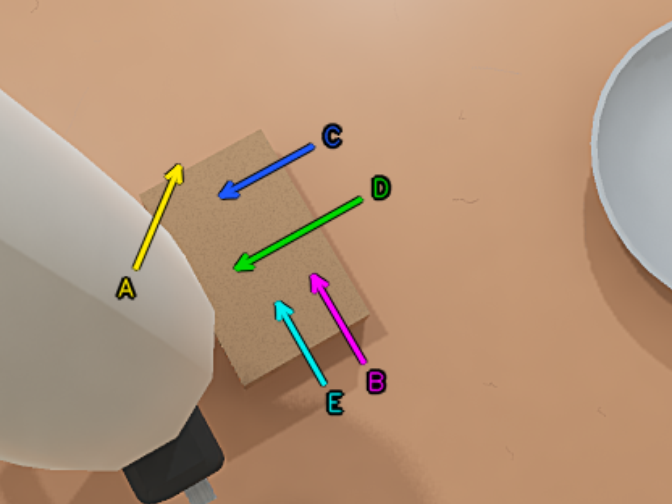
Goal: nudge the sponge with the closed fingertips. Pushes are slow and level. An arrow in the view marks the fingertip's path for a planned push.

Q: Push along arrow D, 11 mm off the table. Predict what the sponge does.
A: It slides along with almost no turn.
